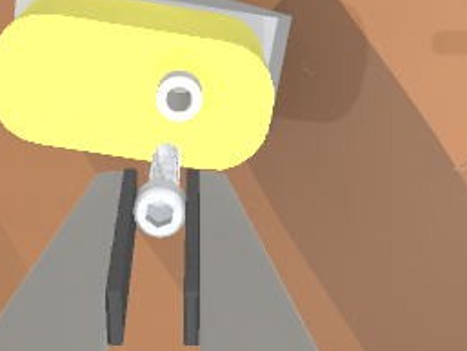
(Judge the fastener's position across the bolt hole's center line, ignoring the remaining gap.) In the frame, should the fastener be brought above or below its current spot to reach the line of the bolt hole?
Below
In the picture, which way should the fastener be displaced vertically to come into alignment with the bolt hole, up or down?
Down
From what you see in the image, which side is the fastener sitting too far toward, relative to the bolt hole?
The left
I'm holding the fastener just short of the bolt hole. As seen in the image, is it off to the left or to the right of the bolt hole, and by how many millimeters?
To the left, 1.1 mm
